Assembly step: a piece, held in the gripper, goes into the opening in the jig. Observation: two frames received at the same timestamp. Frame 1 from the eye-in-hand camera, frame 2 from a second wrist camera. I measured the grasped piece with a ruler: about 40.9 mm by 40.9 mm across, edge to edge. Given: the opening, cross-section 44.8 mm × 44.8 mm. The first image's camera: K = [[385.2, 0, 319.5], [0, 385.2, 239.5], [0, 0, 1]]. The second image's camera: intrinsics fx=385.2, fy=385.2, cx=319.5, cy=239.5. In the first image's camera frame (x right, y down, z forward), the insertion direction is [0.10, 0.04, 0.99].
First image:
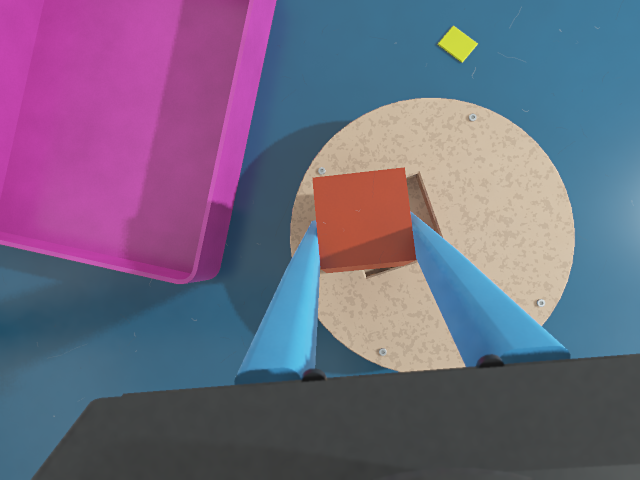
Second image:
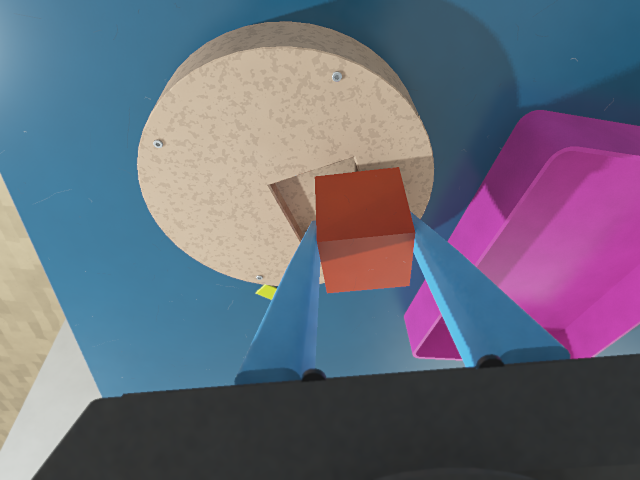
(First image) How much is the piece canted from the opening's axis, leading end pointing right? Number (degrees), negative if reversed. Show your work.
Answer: Leading end at (360, 231)
30 mm back along its center line: (362, 222)
If it were straight, that would be at (361, 228)
The difference has a component of 1.1 px right
At about 2.17 px/mm, that's 1.1 / 2.17 = 0.5 mm
Its rear end leans asin(0.5 / 30) = 1° that way, so its leading end points left
Answer: -1
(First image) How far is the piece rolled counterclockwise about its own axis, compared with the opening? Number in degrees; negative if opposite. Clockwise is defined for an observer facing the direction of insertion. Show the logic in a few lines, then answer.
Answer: Across its leading end, its midline runs from (323, 235) to (398, 228)
Matched to the opening, that would run from (324, 243) to (396, 219)
So it's rolled about 13° clockwise
Answer: -13
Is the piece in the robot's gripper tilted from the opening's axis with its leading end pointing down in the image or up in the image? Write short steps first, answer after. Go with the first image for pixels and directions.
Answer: Leading end at (360, 231)
30 mm back along its center line: (362, 222)
If it were straight, that would be at (361, 228)
The difference has a component of 5.9 px up in the image
At about 2.15 px/mm, that's 5.9 / 2.15 = 2.7 mm
Its rear end leans asin(2.7 / 30) = 5° that way, so its leading end points down in the image
Answer: down
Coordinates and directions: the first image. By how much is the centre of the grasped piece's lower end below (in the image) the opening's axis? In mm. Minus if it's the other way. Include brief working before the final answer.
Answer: Leading end at (360, 231), opening at (392, 225)
Gap along the axis ≈ 3.4 mm
Pushed straight in, it lands at (360, 232)
Its miss has a component of 7.0 px down in the image
Scale that way ≈ 1.82 px/mm
Offset = 7.0 / 1.82 = 3.8 mm
Answer: 3.8
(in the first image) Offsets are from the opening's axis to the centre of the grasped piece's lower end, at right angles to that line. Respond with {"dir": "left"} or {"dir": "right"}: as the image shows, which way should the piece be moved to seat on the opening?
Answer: {"dir": "right"}
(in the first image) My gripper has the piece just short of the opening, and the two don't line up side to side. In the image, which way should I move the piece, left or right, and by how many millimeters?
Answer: Right, 17.2 mm
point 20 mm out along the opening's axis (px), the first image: (395, 222)
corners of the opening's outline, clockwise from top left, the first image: (340, 200), (418, 173), (445, 251), (366, 277)
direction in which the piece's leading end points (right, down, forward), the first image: [0.08, 0.13, 0.99]
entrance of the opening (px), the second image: (325, 204)
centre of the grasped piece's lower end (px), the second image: (358, 201)
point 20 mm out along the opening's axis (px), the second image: (327, 230)
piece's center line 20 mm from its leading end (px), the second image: (362, 230)
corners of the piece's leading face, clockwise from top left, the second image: (314, 176), (399, 166), (396, 223), (323, 230)
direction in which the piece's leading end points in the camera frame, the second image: [-0.03, -0.77, 0.64]
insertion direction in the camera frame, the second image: [-0.05, -0.71, 0.70]
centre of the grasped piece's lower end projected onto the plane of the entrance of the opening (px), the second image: (357, 197)
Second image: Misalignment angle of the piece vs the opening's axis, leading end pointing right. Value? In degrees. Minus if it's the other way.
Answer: 2
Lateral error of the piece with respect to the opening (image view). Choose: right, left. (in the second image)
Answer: Right
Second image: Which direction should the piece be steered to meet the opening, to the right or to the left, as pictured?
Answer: It should be steered to the left.
